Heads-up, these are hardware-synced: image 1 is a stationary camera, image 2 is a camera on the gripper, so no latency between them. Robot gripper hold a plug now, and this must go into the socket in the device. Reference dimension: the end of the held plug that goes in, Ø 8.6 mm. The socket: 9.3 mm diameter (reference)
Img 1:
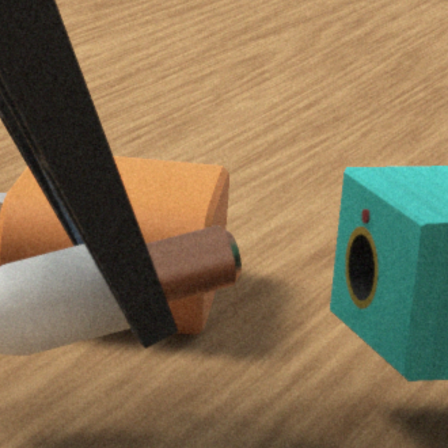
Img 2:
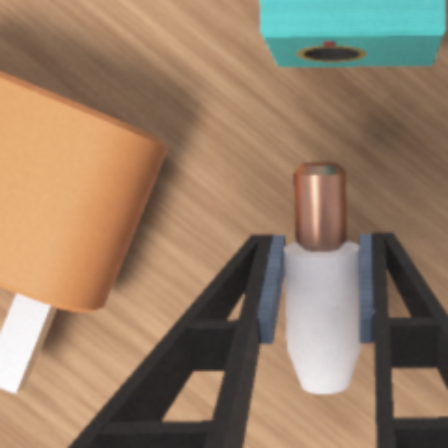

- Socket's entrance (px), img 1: [361, 267]
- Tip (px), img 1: [233, 253]
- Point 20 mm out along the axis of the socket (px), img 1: [224, 271]
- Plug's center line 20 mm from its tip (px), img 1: [95, 289]
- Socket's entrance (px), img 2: [331, 54]
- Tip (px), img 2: [319, 163]
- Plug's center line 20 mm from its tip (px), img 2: [322, 282]
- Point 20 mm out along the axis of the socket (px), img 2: [333, 176]
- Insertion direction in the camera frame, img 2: [-0.01, -1.00, -0.03]
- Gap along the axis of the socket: 18 mm
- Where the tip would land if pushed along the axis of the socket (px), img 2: [317, 51]
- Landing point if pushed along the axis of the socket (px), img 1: [356, 249]
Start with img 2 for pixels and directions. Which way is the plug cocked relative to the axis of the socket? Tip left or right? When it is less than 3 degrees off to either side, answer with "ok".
ok
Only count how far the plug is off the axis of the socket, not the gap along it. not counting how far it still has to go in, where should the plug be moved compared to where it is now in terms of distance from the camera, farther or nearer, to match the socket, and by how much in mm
farther, 2 mm
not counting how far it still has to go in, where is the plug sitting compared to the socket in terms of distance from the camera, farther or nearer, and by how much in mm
nearer, 2 mm
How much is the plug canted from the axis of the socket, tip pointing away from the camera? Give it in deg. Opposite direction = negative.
-14
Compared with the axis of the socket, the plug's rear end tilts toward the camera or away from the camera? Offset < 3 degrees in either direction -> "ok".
Away
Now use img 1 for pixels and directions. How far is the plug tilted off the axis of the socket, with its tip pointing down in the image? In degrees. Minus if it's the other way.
-13
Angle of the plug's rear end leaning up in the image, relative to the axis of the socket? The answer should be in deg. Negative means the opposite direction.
-13
